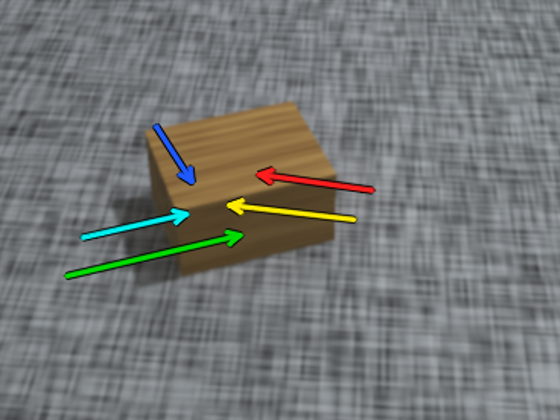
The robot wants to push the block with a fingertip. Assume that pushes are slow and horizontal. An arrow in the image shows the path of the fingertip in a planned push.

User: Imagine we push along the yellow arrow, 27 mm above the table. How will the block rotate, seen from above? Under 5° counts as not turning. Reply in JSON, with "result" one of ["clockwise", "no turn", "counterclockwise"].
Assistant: {"result": "clockwise"}
